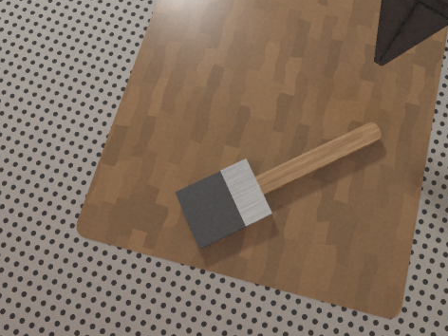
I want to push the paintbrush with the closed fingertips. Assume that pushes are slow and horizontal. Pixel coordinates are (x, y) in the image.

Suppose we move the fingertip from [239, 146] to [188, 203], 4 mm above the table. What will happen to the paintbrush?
It slides, and turns counterclockwise by about 10° (seen from above).
